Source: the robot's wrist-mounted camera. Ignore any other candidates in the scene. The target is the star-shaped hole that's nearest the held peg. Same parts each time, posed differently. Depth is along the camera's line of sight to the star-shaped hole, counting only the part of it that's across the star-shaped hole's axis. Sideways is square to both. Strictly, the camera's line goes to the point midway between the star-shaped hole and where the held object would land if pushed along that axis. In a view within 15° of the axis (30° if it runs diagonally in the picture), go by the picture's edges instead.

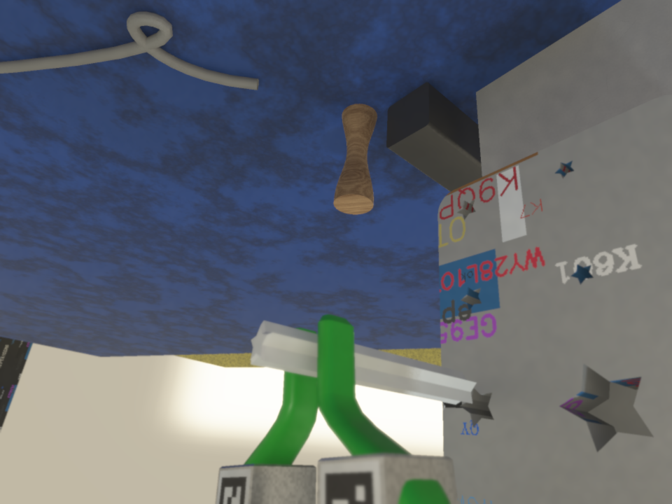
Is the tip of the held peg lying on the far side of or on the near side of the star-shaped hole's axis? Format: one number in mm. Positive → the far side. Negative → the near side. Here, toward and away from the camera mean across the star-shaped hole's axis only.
1
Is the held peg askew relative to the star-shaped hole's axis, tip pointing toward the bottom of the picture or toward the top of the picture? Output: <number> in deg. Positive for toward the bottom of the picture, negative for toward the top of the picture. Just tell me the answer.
1
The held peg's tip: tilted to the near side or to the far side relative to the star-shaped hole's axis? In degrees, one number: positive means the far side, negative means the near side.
-2
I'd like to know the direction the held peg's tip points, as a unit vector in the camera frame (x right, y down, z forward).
[0.80, 0.31, 0.51]

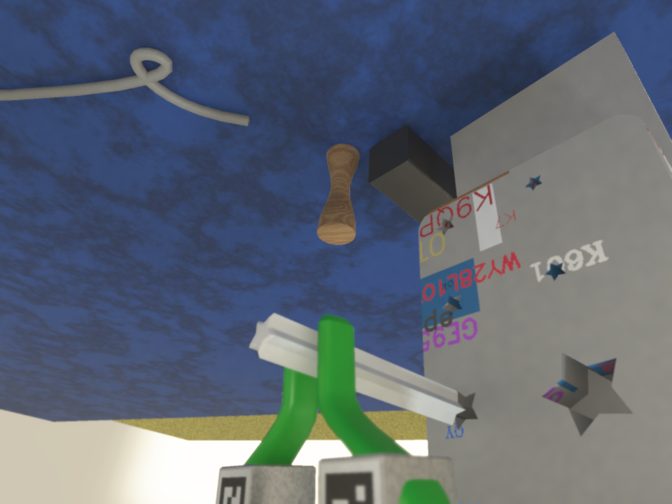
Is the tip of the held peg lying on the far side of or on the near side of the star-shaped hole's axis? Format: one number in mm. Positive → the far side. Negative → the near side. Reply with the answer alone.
1
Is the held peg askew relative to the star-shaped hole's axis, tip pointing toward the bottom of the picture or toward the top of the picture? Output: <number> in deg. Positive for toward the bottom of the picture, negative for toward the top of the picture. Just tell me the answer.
1
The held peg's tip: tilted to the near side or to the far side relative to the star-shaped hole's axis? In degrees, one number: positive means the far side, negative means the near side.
0
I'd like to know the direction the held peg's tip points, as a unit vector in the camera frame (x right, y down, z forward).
[0.73, 0.42, 0.53]

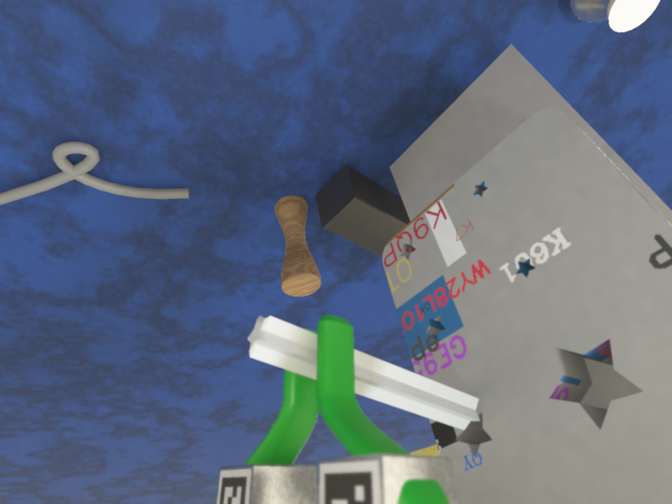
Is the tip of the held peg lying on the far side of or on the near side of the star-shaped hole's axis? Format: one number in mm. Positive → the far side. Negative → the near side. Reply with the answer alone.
1
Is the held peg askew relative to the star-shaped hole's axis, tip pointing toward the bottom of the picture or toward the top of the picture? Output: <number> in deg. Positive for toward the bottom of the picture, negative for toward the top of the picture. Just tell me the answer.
8
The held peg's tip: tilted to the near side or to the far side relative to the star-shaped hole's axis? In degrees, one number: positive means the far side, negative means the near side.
-5
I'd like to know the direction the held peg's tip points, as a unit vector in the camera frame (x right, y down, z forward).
[0.80, 0.41, 0.43]

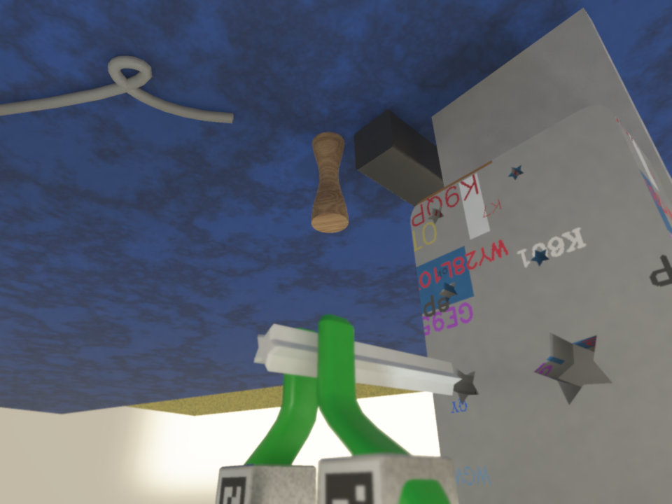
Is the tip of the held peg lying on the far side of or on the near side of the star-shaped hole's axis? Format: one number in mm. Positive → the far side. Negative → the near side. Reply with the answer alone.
-3
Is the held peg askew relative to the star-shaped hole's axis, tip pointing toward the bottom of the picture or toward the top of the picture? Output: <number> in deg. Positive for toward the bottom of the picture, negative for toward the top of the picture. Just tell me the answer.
-1
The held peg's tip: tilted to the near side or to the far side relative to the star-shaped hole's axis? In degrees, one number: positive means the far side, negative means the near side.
3
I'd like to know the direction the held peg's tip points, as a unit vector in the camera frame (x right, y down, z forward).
[0.73, 0.29, 0.62]

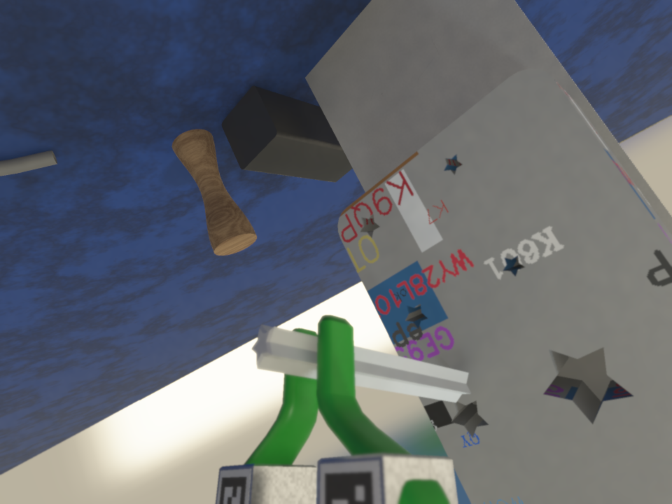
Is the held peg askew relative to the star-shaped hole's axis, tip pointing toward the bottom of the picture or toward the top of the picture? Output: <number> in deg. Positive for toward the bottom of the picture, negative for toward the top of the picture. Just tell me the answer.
27
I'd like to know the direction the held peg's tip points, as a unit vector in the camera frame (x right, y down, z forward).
[0.78, 0.30, 0.55]

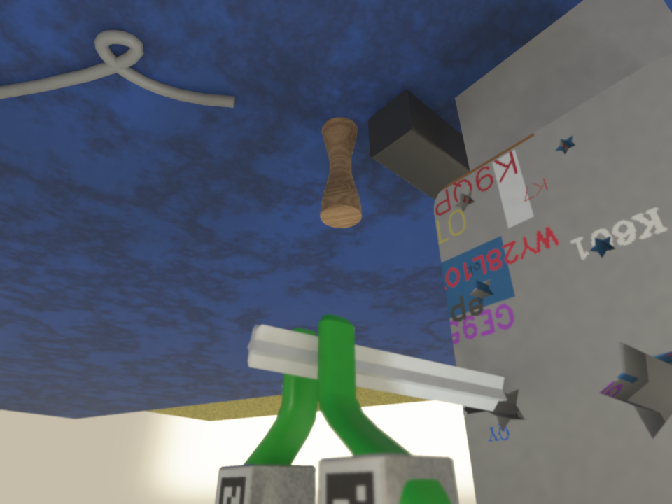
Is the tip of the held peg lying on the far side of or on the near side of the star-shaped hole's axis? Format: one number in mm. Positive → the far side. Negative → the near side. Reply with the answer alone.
2
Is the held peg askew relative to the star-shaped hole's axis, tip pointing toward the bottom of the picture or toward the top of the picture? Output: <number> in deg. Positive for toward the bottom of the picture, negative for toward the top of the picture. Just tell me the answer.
0
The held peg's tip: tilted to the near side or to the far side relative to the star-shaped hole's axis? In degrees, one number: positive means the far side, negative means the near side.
-15
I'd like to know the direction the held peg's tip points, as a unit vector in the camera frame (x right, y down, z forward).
[0.91, 0.27, 0.33]

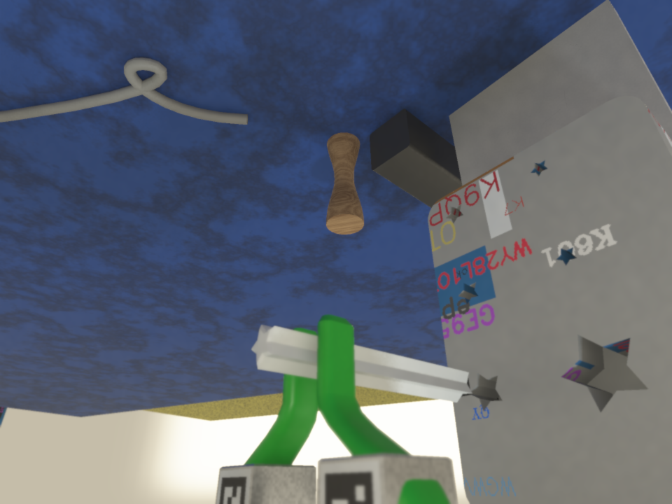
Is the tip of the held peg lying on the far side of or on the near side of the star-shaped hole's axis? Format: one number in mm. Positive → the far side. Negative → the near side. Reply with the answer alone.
0
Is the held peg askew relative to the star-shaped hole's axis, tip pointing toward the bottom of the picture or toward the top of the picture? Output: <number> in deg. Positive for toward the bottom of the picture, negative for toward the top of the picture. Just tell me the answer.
0
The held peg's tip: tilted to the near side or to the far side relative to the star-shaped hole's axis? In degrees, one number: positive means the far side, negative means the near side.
0
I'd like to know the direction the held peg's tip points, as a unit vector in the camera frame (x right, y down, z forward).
[0.78, 0.30, 0.55]
